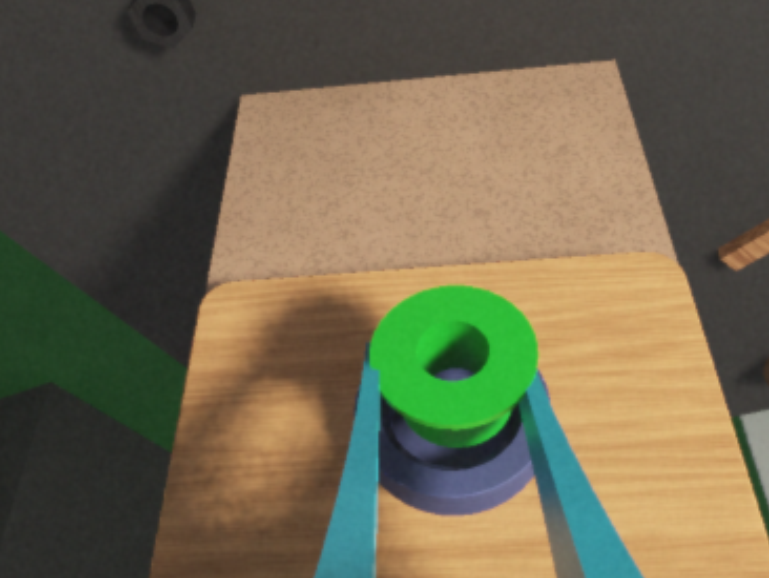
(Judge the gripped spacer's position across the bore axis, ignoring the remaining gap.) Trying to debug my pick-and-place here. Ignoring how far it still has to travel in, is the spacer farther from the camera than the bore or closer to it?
Closer

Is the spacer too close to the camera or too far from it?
Too close

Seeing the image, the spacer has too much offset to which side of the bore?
The right
